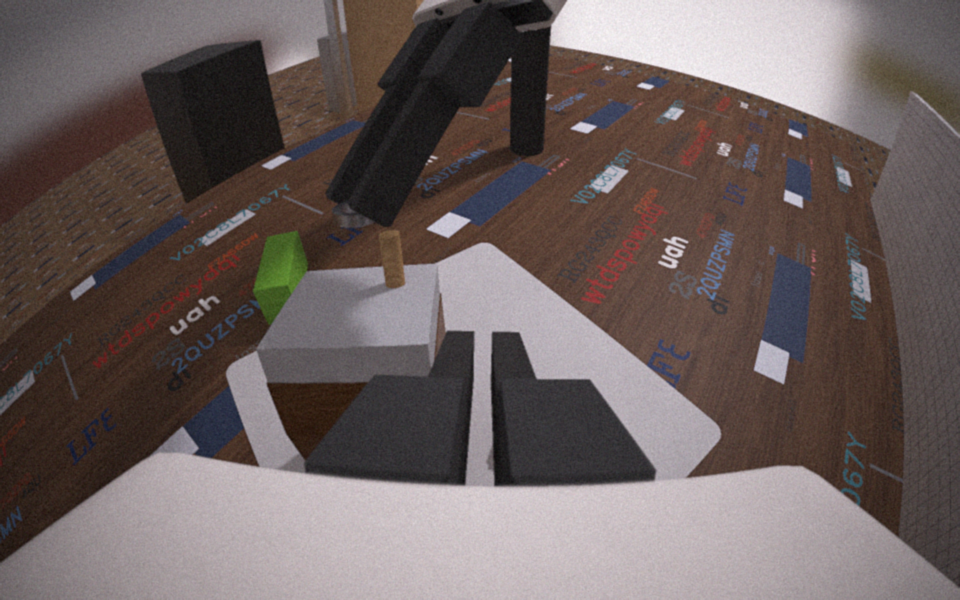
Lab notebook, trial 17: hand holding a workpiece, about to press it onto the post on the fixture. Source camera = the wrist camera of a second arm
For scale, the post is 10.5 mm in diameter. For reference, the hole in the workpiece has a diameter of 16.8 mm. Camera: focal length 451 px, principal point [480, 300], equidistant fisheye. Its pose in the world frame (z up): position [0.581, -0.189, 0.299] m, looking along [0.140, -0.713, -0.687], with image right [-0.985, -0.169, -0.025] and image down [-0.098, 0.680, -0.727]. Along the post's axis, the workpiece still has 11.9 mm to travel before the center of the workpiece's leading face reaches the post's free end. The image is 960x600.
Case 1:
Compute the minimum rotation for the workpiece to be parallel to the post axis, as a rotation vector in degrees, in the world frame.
[2, 2, 0]
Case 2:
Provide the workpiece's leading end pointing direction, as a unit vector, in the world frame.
[-0.02, 0.20, -0.98]
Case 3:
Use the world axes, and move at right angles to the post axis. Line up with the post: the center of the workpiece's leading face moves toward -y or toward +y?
-y
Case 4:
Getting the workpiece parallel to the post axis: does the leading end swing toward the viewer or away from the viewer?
Toward
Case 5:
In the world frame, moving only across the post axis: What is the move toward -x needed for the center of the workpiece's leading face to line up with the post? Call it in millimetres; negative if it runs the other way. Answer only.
10.6
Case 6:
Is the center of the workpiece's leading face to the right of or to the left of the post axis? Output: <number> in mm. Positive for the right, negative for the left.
-14.2
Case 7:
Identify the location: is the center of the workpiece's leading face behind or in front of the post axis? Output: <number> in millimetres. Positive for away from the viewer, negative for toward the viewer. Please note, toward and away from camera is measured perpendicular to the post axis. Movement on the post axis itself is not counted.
-5.4
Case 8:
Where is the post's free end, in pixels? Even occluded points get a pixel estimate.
[389, 233]
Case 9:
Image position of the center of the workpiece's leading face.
[357, 218]
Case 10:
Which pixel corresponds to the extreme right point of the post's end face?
[399, 232]
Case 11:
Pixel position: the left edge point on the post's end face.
[378, 235]
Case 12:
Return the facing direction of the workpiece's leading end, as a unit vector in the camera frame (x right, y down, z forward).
[0.01, 0.85, 0.53]
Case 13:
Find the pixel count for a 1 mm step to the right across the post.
2.0
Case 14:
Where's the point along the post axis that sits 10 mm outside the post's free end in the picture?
[386, 214]
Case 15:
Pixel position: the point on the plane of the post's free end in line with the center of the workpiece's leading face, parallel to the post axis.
[361, 241]
